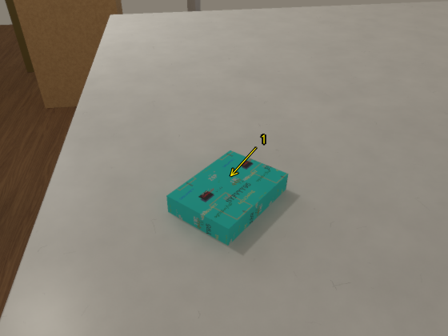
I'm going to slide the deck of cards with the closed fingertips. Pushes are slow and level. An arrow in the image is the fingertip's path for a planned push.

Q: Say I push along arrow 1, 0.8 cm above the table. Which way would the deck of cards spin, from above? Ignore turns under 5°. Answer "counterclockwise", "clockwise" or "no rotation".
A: counterclockwise
